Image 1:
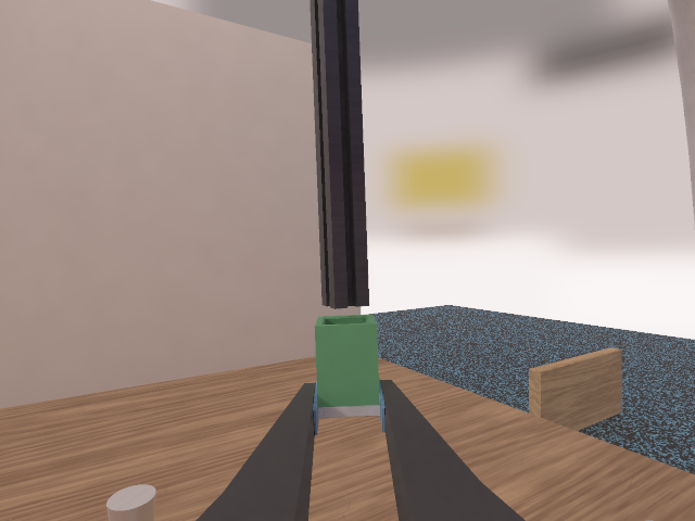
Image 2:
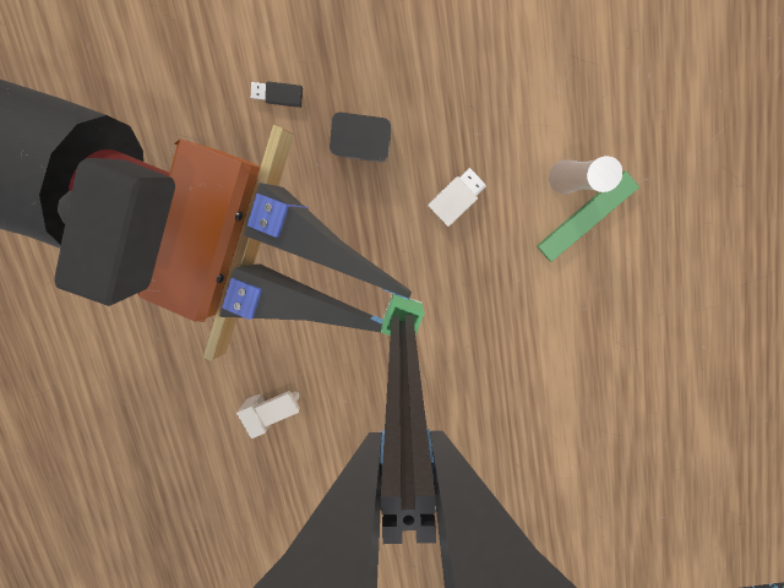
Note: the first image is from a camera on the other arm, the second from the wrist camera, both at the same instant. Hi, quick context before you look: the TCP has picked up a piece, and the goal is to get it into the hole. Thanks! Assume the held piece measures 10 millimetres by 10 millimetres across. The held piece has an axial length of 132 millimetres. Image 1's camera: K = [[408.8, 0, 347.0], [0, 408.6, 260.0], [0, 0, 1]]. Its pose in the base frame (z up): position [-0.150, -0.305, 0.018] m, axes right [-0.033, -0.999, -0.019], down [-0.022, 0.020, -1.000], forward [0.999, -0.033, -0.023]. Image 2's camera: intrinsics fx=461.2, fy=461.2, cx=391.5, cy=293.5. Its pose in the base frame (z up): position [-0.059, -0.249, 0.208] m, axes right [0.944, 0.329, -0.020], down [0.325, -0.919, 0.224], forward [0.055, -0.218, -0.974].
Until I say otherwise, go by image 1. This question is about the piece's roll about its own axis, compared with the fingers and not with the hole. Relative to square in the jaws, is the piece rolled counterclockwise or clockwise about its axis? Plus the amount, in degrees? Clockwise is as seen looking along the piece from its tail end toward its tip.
0 degrees
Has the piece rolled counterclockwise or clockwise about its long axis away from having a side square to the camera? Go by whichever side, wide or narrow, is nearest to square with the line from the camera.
Counterclockwise
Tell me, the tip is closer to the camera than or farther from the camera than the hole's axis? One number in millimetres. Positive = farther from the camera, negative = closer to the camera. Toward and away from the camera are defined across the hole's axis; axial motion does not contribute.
-0.1
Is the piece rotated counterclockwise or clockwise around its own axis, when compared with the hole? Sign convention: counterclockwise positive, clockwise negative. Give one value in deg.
23
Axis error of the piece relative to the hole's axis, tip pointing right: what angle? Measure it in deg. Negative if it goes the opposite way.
0
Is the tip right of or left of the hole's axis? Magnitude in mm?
Right, 0.1 mm
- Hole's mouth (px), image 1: [345, 319]
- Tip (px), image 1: [345, 305]
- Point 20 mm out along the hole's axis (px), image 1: [342, 247]
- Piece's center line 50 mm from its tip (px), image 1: [338, 122]
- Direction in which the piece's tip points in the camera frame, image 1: [0.04, 1.00, 0.02]
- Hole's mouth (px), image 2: [402, 323]
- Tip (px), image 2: [402, 325]
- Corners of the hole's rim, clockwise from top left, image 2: [395, 307], [418, 316], [409, 338], [386, 330]
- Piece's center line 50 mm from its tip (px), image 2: [403, 363]
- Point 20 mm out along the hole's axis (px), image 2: [403, 335]
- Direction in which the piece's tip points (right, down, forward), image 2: [0.01, -0.21, 0.98]
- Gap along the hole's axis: 4.0 mm
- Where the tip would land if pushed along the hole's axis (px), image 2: [402, 323]
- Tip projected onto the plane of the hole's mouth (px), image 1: [345, 319]
